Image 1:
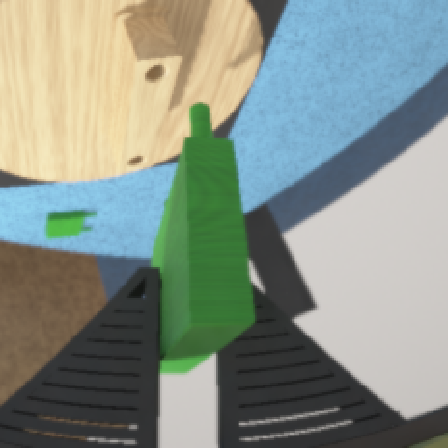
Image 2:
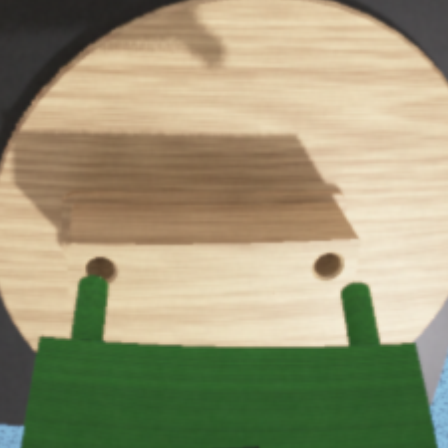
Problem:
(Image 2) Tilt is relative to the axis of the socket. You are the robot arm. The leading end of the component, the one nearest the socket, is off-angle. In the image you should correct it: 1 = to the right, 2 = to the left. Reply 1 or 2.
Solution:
2

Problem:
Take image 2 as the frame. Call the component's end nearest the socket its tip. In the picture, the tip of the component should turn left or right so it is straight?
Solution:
left

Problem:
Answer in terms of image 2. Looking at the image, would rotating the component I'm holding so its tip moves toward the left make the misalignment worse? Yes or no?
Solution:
No

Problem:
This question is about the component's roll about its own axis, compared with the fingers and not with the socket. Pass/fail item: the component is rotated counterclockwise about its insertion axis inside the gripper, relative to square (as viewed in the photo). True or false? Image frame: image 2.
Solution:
False

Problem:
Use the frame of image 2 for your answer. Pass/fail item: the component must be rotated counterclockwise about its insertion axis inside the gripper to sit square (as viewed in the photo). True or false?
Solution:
True

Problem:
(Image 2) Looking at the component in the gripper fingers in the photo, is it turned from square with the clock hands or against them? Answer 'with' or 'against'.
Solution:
with

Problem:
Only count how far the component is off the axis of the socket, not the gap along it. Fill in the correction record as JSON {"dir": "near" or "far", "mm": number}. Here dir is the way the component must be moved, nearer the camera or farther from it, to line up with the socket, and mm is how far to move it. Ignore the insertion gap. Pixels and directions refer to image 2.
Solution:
{"dir": "far", "mm": 7}

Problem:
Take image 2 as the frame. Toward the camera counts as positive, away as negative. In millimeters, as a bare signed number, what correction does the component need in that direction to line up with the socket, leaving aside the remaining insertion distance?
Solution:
-7

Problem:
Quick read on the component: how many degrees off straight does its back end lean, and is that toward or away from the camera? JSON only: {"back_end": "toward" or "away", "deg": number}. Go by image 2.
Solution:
{"back_end": "away", "deg": 17.1}

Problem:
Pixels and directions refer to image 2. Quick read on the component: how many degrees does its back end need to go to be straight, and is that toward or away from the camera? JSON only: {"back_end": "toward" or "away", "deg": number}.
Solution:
{"back_end": "toward", "deg": 17.1}
